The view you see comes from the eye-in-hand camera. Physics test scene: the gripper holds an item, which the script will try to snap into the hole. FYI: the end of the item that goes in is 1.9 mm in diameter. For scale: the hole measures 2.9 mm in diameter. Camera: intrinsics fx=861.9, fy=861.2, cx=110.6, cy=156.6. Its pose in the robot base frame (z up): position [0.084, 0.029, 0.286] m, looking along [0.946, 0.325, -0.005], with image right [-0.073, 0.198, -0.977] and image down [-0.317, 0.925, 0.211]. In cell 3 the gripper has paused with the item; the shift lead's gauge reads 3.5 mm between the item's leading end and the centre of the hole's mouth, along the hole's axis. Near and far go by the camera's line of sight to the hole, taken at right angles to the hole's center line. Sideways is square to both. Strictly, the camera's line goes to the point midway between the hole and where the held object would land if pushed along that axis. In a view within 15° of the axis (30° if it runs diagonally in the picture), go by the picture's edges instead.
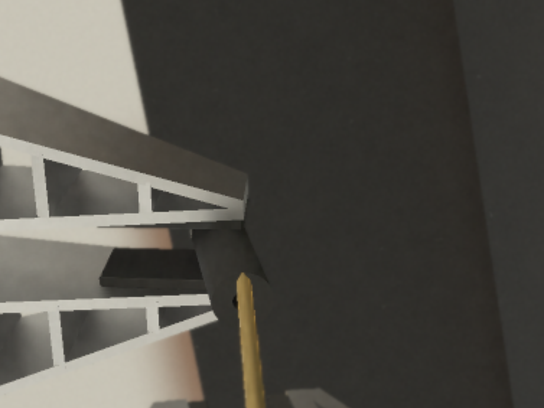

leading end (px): (242, 273)
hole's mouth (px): (242, 301)
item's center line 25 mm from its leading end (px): (253, 380)
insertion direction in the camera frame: [-0.03, -0.33, 0.94]
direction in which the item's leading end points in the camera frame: [0.10, -0.33, 0.94]
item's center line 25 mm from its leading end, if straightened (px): (283, 379)
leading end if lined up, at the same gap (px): (247, 313)
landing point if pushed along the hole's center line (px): (238, 261)
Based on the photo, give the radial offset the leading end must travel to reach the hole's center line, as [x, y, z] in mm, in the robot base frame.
[0.0, 6.2, 0.3]
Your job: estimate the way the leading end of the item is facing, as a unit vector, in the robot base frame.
[0.99, 0.02, -0.17]
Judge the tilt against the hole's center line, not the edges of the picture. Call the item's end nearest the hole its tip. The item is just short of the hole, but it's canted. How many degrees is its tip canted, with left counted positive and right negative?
-7°
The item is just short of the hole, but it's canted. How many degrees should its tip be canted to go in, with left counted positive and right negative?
+7°
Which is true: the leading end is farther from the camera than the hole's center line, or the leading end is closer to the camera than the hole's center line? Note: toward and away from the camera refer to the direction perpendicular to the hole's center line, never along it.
closer
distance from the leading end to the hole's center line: 6.2 mm
